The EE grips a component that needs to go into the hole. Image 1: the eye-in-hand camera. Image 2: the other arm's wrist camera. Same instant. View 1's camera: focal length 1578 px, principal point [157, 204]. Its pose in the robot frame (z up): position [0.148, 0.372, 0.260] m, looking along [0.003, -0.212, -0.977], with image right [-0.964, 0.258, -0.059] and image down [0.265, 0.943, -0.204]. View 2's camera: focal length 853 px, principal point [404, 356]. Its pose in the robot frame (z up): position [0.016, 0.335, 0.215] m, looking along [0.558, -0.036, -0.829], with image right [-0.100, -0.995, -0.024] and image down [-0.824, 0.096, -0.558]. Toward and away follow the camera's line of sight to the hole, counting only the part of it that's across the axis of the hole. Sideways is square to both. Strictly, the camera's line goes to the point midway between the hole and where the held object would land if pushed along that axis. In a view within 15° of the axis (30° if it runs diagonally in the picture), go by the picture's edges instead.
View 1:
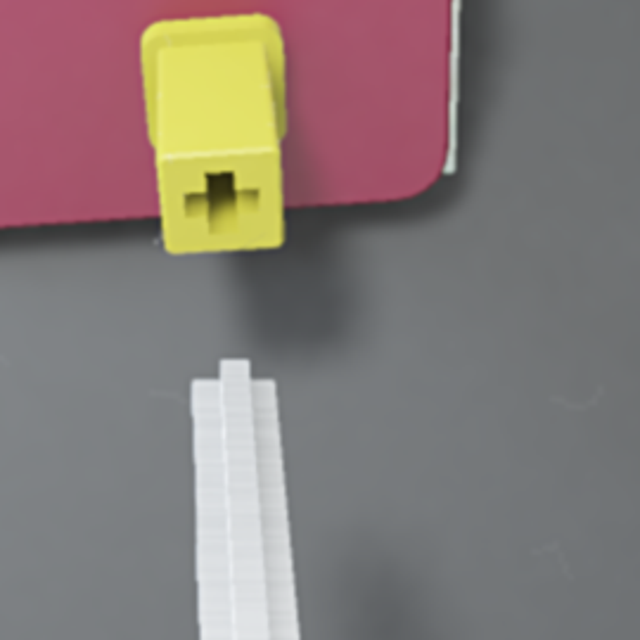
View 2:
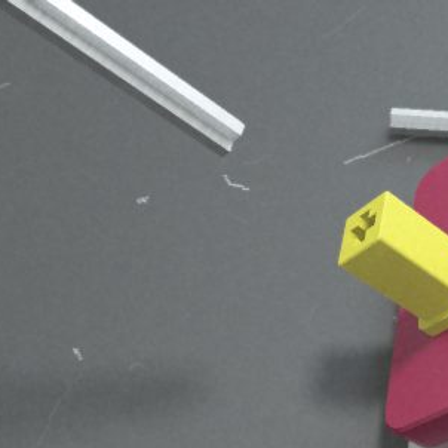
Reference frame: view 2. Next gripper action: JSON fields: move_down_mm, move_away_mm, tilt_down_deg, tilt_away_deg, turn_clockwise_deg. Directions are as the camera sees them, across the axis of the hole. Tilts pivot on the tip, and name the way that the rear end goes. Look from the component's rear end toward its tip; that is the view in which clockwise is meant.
{"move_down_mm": -0.3, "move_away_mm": -0.3, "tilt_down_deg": 0, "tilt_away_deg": 0, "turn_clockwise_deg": -5}
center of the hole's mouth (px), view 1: [221, 203]
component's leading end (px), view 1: [233, 390]
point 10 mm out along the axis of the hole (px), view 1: [224, 253]
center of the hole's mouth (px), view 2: [361, 227]
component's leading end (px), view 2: [231, 139]
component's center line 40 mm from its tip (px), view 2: [34, 3]
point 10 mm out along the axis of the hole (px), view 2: [325, 202]
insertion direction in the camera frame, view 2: [0.73, 0.44, 0.52]
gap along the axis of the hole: 33.0 mm
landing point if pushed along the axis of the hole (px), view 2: [360, 228]
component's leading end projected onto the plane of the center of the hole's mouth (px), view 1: [222, 205]
